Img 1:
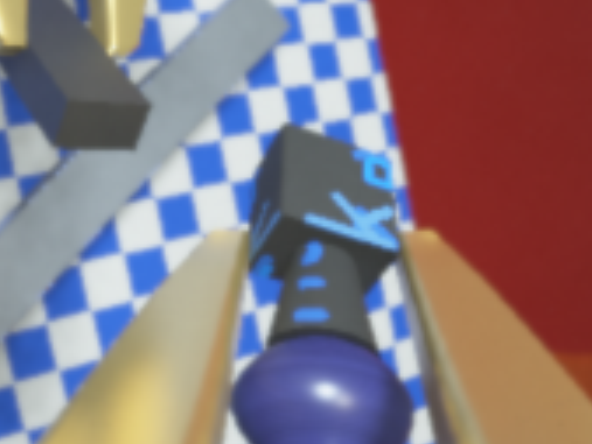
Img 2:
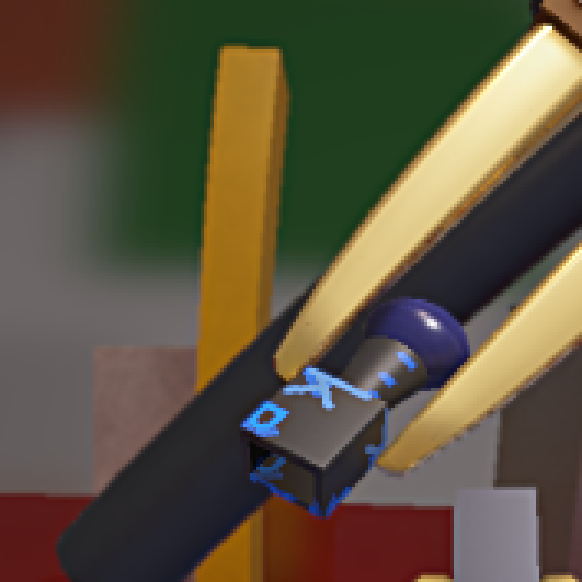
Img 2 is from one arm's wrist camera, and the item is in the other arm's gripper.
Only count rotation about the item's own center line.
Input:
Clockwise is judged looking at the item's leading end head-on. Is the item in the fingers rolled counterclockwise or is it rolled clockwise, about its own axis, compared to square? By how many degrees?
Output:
counterclockwise, 24°

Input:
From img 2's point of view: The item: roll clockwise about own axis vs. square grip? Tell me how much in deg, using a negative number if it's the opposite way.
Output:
-24

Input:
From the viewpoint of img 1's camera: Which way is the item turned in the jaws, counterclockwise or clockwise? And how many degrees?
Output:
clockwise, 24°

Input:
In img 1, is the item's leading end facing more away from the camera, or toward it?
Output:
away
